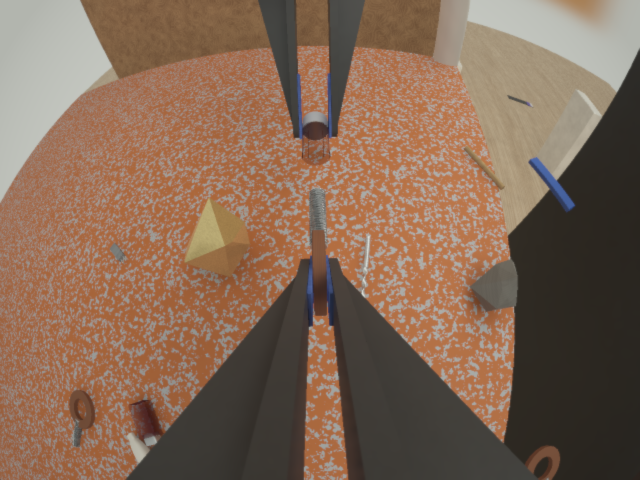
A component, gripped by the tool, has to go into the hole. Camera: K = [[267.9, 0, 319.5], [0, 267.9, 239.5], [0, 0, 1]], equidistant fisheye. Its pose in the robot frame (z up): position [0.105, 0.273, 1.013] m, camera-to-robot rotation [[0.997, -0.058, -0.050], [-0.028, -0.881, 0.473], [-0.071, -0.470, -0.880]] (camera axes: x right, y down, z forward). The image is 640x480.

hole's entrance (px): (316, 156)
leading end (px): (317, 192)
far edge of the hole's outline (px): (316, 162)
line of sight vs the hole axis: 44.5 degrees
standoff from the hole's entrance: 24.7 mm
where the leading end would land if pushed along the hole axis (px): (316, 156)
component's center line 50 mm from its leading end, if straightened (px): (320, 294)
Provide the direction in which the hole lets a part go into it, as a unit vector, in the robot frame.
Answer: [0.00, 1.00, 0.01]
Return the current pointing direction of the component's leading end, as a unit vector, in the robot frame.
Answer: [0.00, 1.00, 0.01]
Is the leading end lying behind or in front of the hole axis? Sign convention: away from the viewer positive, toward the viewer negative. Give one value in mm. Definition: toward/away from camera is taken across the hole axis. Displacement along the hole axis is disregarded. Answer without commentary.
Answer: 0.0
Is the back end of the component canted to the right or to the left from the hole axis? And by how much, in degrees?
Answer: 0.0 degrees
